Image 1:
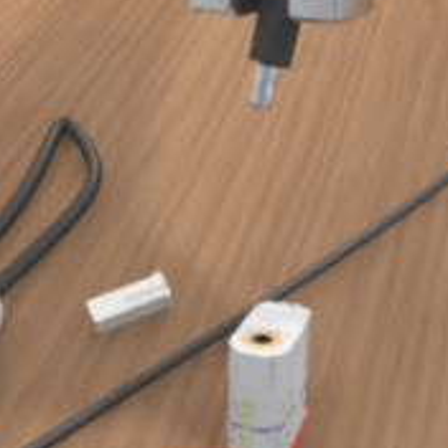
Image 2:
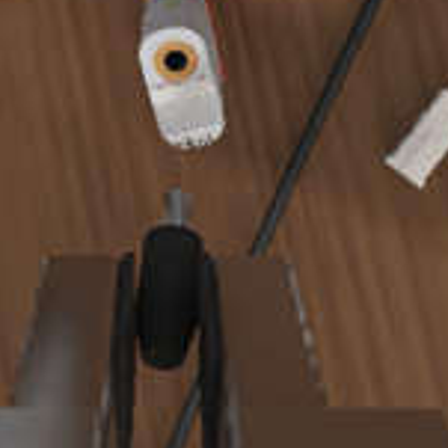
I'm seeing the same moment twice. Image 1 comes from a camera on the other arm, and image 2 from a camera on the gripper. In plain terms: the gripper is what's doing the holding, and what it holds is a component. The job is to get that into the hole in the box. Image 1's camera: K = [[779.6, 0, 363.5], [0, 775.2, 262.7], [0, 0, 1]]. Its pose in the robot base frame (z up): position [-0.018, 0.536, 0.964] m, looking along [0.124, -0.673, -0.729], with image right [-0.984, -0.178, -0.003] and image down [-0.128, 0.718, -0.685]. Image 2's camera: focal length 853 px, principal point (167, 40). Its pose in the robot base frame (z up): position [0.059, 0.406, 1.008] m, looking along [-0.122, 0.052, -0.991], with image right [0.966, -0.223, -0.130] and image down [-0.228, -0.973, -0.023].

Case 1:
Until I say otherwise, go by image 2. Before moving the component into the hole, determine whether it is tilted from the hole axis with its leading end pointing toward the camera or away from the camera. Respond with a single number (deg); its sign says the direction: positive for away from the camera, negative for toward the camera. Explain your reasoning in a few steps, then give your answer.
Leading end at (178, 196)
30 mm back along its center line: (164, 341)
If it were straight, that would be at (175, 308)
The difference has a component of 38.0 px away from the camera
At about 5.02 px/mm, that's 38.0 / 5.02 = 7.6 mm
Its tail end leans asin(7.6 / 30) = 15° that way, so its leading end points toward the camera
Final answer: -15
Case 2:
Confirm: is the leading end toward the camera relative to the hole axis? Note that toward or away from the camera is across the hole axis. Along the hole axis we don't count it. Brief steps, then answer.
Image 2: leading end at (178, 196), hole at (175, 60)
Image 1: leading end at (259, 108), hole at (262, 339)
Let g be the gap along the axis, d the offset away from image 2's camera, and s the offset to the right in image 2
s ≈ 1.6 mm
In image 2 it looks 24.9 mm out along the axis: 0.43 g + 0.9 d - 0.01 s = 24.9
In image 1 it looks 56.4 mm out along the axis: 0.89 g + 0.39 d + 0.24 s = 56.4
Solving: g = 64.3 mm, d = -3.0 mm
Final answer: Yes
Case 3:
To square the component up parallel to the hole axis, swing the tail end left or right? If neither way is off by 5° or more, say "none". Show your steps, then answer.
Leading end at (178, 196)
30 mm back along its center line: (164, 341)
If it were straight, that would be at (175, 308)
The difference has a component of 10.5 px left
At about 6.45 px/mm, that's 10.5 / 6.45 = 1.6 mm
Its tail end leans asin(1.6 / 30) = 3° that way, so its leading end points right
Final answer: none
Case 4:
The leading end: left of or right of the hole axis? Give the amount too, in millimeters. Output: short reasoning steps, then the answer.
Leading end at (178, 196), hole at (175, 60)
Gap along the axis ≈ 64.3 mm
Pushed straight in, it lands at (182, 50)
Its miss has a component of 6.2 px right
Scale that way ≈ 3.93 px/mm
Offset = 6.2 / 3.93 = 1.6 mm
Final answer: Right, 1.6 mm
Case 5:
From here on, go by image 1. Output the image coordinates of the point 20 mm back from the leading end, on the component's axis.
(277, 26)
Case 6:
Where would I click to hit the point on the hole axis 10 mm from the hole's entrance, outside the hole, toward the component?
(263, 306)
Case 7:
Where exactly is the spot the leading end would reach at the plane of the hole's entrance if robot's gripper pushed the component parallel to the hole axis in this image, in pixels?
(251, 341)
